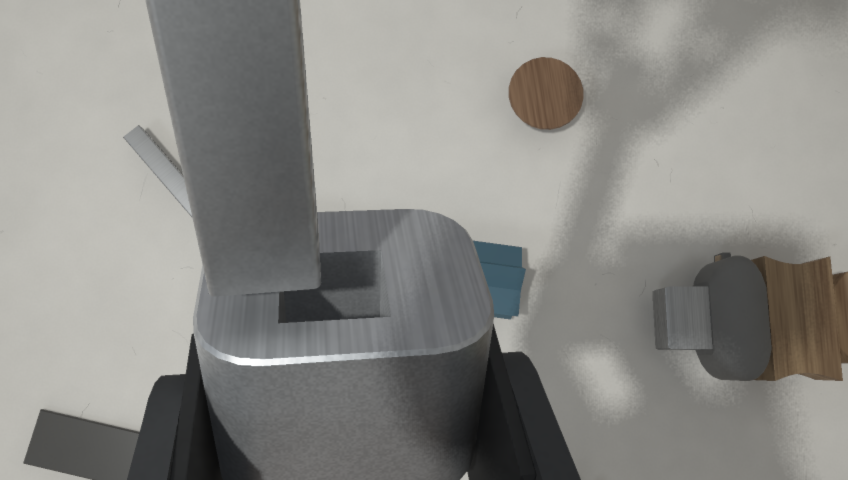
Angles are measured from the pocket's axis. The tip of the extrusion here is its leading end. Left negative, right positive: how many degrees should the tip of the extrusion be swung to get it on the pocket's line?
-2°
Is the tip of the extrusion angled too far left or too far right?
Too far right
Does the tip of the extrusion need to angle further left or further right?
Further left
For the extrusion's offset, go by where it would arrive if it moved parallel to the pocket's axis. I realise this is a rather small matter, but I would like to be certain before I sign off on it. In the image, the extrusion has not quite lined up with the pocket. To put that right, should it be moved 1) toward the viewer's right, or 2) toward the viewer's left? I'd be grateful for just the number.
1
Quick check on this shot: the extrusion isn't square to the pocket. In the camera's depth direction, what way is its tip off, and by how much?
Away from the camera, 2°
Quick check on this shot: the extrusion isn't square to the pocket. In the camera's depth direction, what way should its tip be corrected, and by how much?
Toward the camera, 2°
